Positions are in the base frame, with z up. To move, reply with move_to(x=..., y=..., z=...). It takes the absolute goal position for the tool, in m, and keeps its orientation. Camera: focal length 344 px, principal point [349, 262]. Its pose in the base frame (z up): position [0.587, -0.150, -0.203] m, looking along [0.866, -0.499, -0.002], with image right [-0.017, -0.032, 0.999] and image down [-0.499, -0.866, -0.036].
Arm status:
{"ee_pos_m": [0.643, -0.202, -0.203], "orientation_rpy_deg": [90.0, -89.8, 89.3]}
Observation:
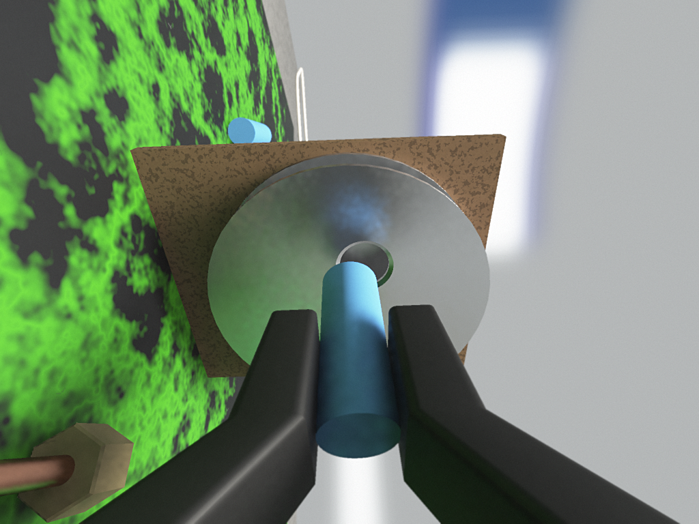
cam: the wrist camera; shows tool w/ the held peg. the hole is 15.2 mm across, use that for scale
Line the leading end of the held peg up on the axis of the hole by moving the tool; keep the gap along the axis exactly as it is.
move_to(x=0.643, y=-0.204, z=-0.198)
